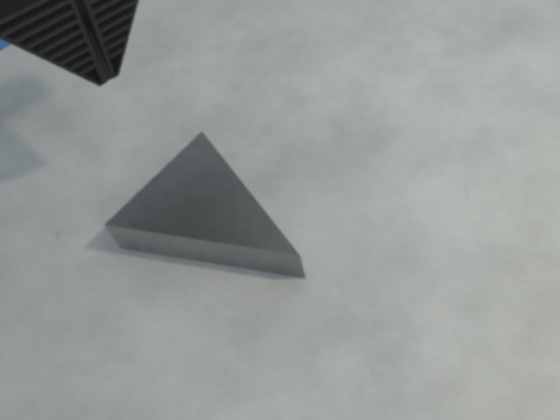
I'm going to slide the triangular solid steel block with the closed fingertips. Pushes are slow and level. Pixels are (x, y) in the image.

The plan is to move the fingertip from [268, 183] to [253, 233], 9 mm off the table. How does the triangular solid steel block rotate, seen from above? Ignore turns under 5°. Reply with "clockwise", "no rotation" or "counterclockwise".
clockwise
